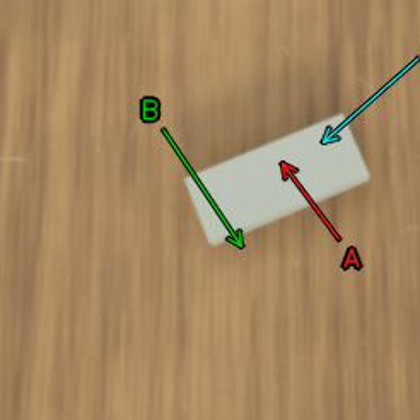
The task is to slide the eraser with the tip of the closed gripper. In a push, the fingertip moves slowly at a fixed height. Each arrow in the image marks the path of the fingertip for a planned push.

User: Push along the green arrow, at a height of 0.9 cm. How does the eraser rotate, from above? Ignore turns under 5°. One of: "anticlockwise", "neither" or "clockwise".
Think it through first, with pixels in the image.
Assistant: The push goes from (163, 129) to (241, 246).
In the image, it goes mostly down.
The center of mass is at (278, 179).
The push's line passes left of the center of mass.
Pushing down, left of the center of mass, turns it counterclockwise.
Answer: anticlockwise
